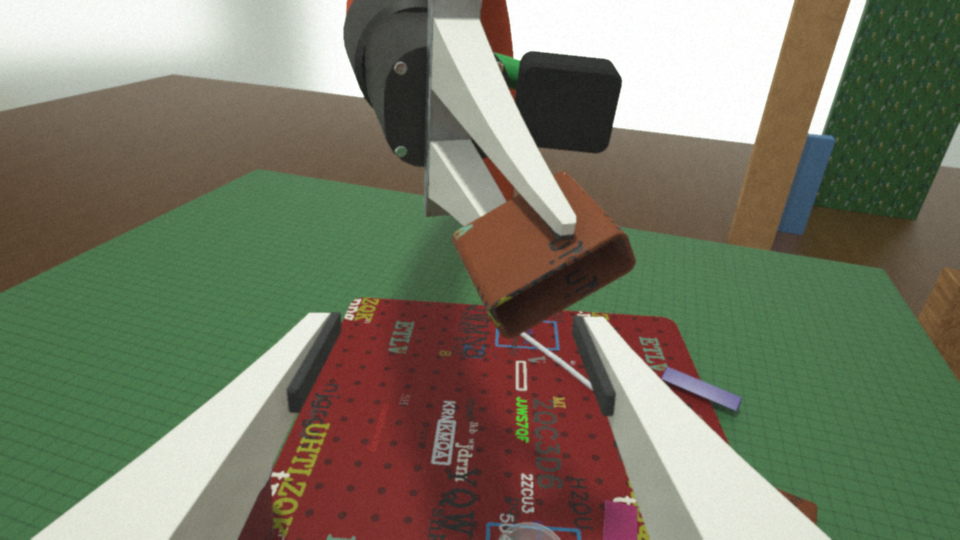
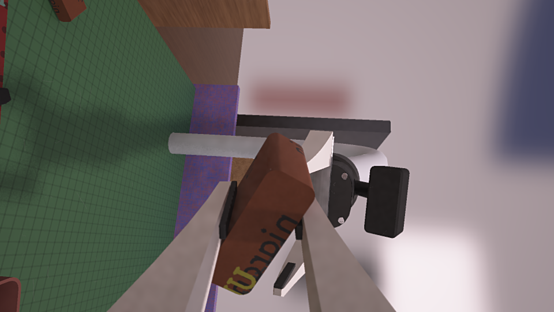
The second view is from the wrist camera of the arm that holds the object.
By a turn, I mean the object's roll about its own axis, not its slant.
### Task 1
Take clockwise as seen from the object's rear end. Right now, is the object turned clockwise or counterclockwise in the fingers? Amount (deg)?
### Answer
29° clockwise
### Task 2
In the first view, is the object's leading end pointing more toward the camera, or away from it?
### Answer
toward
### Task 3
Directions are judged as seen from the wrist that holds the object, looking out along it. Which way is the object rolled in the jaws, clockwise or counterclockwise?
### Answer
clockwise
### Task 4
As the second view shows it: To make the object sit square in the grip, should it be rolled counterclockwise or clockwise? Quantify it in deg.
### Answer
29° counterclockwise
